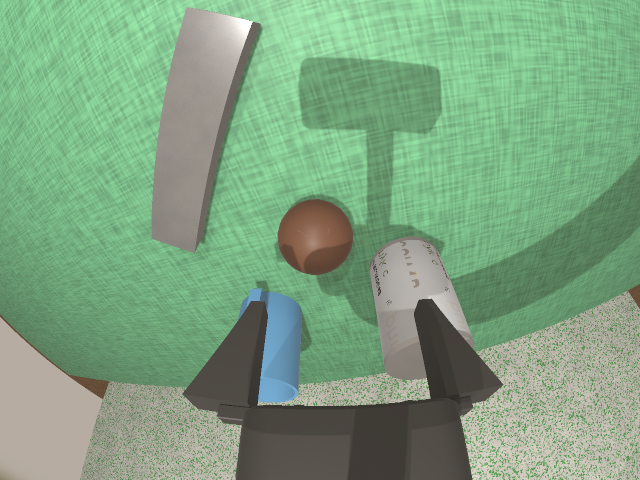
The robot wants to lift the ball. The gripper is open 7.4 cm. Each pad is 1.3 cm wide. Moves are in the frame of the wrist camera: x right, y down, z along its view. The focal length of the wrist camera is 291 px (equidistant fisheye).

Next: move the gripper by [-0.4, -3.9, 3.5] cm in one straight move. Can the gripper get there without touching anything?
Yes.

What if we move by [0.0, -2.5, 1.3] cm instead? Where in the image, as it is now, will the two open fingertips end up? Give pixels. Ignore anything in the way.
[270, 255] and [410, 254]

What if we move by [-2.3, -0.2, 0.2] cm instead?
[221, 301] and [369, 302]
